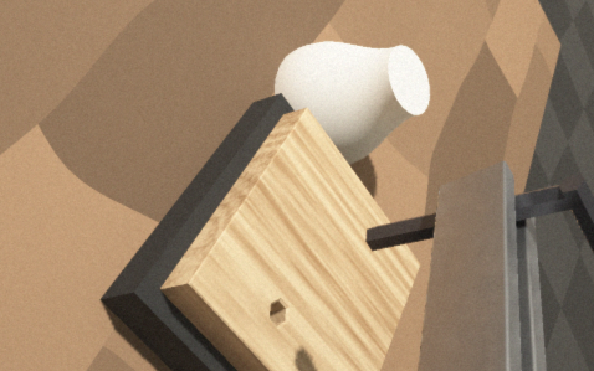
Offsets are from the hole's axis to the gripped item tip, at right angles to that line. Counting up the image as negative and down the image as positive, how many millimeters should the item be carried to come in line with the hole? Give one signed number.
+12 mm
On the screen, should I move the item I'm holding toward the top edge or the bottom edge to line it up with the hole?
bottom
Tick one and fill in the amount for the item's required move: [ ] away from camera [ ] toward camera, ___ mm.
Away from camera, 6 mm
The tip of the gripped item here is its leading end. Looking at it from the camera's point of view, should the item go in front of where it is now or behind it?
behind
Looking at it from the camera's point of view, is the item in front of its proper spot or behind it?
front
